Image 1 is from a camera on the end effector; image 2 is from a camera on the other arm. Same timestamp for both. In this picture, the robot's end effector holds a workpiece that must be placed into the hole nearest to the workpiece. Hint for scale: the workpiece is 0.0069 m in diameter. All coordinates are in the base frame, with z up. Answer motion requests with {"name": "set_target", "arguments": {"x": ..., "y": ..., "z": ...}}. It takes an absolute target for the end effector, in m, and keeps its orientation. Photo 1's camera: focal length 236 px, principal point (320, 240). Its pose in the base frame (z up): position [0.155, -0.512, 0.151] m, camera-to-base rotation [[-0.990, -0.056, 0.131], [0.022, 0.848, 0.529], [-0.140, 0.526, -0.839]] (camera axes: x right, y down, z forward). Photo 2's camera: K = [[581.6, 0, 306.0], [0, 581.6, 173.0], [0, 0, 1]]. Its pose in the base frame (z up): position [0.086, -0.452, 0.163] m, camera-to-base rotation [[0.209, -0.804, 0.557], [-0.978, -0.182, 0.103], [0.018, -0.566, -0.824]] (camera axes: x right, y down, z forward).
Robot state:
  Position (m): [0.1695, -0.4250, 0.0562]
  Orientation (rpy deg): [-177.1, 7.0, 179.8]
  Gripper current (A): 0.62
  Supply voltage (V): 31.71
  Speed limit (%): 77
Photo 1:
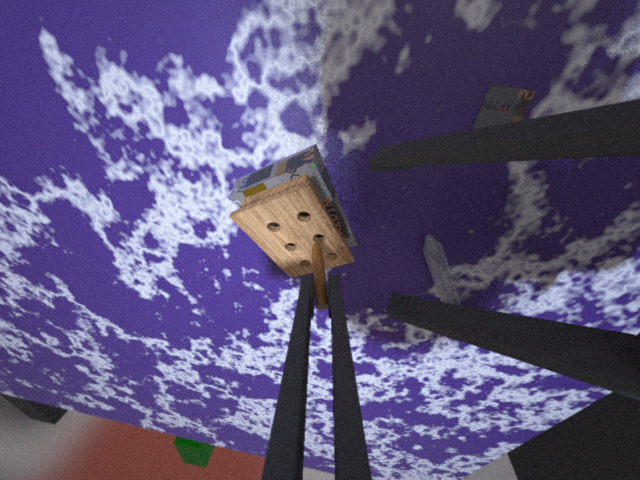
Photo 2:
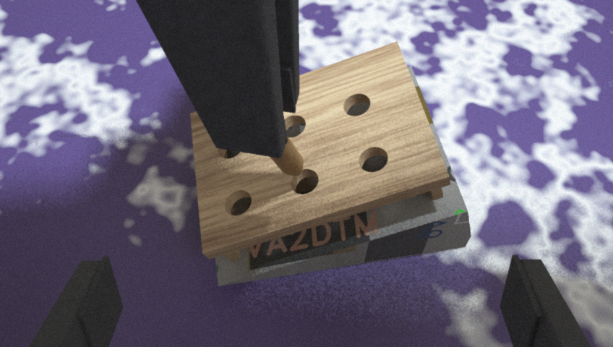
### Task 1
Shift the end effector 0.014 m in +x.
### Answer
{"name": "set_target", "arguments": {"x": 0.1835, "y": -0.4250, "z": 0.0562}}
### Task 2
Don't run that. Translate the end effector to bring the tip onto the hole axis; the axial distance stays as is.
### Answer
{"name": "set_target", "arguments": {"x": 0.1679, "y": -0.4265, "z": 0.0565}}
